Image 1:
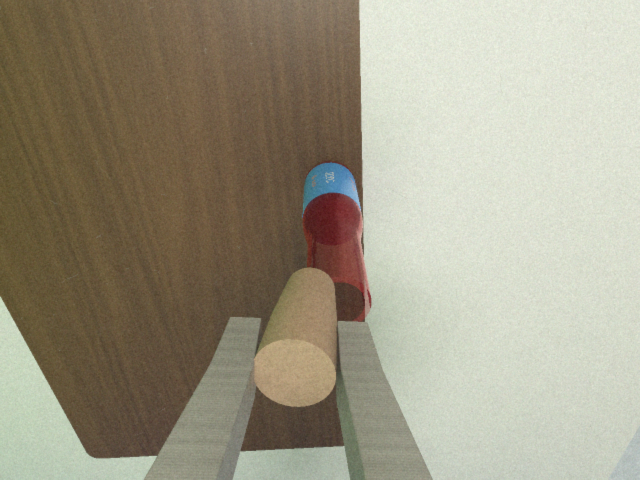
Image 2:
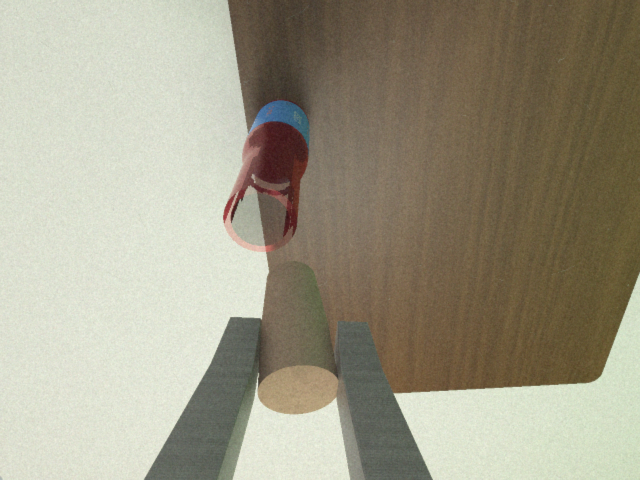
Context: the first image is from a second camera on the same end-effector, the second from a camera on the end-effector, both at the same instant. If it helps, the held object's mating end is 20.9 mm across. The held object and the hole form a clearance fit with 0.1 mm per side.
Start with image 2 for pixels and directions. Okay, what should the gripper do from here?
Tilt the held object's rear end 6° left and 6° toward the camera, pivoting on its leading end. Shift the held object 13.9 mm left and 14.6 mm toward the camera. Then guide it straight in.
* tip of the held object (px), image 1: (310, 289)
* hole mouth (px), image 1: (338, 303)
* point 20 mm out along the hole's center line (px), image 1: (341, 338)
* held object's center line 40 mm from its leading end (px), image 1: (296, 362)
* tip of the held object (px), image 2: (291, 279)
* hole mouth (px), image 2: (260, 220)
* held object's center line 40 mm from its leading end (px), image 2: (298, 376)
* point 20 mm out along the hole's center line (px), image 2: (253, 249)
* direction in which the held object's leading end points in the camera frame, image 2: [-0.10, -0.60, 0.80]
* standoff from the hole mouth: 12.8 mm
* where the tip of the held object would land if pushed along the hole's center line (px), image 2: (292, 260)
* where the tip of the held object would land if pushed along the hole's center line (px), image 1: (310, 269)
